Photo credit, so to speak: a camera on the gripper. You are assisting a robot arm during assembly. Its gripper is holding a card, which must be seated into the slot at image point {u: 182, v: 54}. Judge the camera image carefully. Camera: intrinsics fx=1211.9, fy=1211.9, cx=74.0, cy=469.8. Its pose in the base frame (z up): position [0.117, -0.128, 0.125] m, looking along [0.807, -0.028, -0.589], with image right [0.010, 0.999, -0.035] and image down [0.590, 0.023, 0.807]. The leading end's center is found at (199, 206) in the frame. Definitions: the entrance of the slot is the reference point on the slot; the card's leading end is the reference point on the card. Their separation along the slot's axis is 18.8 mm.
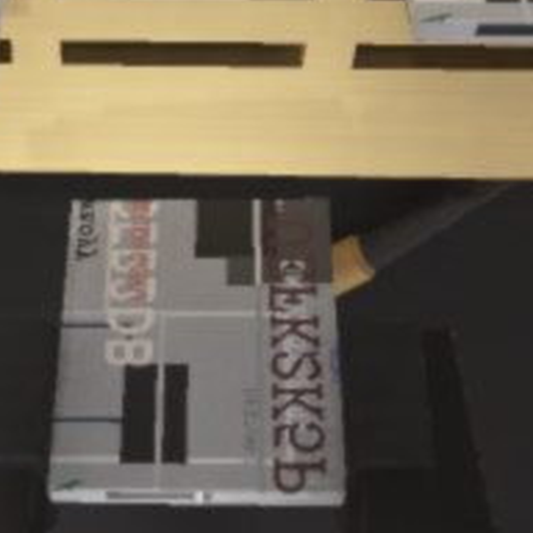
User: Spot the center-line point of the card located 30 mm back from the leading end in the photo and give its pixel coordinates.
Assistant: (195, 477)
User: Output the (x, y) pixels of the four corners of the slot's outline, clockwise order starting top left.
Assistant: (60, 39), (307, 42), (302, 68), (60, 65)
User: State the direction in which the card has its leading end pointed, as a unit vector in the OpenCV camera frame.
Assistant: [0.06, -0.86, 0.51]
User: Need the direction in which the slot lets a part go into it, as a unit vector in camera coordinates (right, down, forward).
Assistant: [0.03, -0.81, 0.59]
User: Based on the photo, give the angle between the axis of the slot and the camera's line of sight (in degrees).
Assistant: 35°
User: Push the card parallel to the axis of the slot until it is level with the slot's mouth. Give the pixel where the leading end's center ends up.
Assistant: (194, 83)
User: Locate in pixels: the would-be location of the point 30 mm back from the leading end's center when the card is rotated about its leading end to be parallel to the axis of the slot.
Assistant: (208, 459)
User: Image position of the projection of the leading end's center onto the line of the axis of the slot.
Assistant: (185, 177)
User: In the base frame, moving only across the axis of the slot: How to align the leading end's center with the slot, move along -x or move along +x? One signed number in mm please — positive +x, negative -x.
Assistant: -3.5
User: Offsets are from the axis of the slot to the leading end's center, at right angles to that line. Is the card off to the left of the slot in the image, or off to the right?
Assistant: It's off to the right.
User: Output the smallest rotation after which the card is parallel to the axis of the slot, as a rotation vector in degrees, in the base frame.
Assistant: [-2, -5, 0]
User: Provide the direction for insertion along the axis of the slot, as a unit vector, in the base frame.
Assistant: [0.00, 0.00, -1.00]
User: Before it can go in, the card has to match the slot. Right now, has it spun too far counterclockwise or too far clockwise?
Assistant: counterclockwise
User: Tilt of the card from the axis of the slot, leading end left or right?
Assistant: Right
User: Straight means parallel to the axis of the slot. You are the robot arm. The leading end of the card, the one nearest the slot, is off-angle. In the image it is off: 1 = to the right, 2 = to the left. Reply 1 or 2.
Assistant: 1
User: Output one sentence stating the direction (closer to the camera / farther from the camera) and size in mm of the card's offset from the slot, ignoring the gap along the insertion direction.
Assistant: The card is 3.7 mm farther from the camera.
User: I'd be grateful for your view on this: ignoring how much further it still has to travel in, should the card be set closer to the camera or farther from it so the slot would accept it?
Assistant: closer
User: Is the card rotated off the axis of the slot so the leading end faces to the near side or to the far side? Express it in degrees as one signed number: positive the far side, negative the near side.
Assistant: -5
